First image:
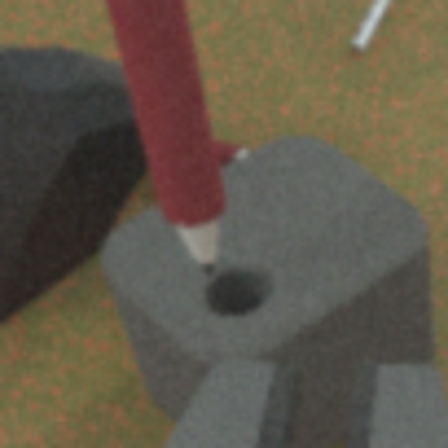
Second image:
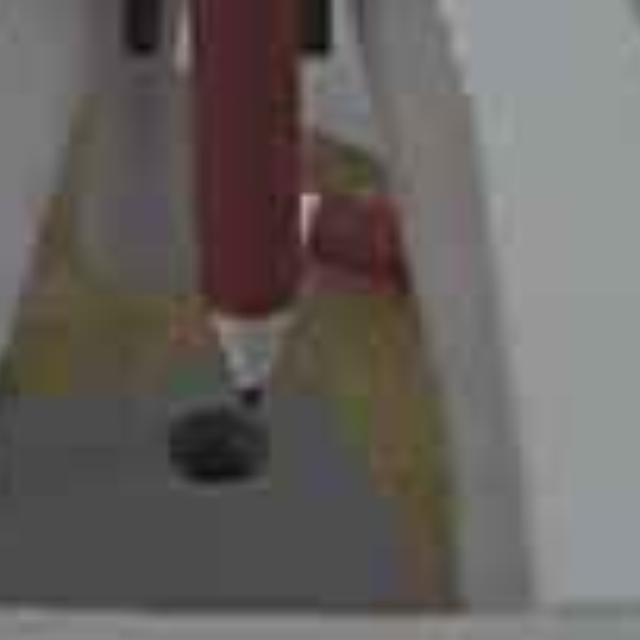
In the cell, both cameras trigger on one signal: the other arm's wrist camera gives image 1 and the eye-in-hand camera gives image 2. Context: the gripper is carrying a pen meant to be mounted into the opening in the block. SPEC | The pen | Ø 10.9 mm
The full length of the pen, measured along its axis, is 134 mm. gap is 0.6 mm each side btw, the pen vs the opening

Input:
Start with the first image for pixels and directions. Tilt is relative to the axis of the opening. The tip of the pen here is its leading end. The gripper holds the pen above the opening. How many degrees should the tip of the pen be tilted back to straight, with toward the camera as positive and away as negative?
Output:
+1.9°
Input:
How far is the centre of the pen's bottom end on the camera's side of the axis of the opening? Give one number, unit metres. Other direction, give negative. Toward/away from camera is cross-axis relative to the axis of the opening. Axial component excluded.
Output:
0.000
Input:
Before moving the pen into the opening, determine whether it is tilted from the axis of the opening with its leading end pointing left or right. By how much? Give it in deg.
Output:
left, 1.1°
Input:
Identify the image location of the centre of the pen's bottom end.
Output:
x=210, y=274
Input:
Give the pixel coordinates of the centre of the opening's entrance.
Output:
x=236, y=289
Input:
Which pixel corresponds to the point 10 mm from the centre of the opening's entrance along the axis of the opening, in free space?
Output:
x=226, y=251
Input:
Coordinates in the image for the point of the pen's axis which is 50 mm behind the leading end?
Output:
x=156, y=45
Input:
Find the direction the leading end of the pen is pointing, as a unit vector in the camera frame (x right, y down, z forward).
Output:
[-0.02, 0.63, 0.77]
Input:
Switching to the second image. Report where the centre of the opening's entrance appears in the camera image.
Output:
x=218, y=441
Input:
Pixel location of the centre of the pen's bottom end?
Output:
x=251, y=408
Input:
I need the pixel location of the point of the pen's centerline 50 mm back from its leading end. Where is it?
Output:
x=244, y=24
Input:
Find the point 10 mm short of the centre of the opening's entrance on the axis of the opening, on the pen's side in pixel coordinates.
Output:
x=217, y=377
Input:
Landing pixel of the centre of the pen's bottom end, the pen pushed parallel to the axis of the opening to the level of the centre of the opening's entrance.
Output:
x=251, y=442
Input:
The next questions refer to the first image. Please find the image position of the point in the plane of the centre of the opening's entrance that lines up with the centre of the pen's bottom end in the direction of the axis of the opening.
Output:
x=215, y=295
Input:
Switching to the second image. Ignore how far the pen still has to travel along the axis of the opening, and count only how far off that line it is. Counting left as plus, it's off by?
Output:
-4 mm
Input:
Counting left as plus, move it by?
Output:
4 mm
